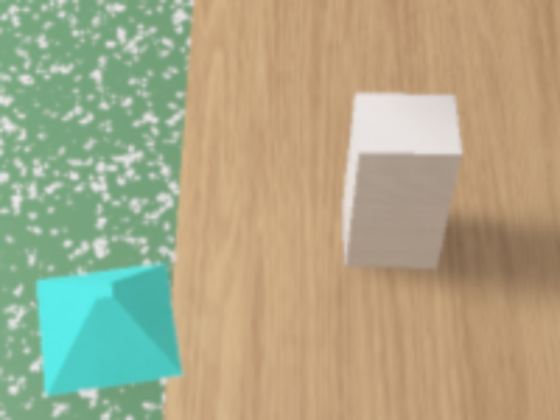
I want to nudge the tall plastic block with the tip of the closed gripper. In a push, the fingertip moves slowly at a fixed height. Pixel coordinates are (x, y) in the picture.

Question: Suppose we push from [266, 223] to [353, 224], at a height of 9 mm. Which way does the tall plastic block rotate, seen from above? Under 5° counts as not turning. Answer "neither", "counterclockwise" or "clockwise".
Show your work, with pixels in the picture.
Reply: In the picture, it goes mostly right.
The center of mass is at [397, 184]. Projected to the push's height, it's at [391, 224].
The push's line passes through the center of mass.
Pushing right, through the center of mass, slides it with almost no turn.
Answer: neither
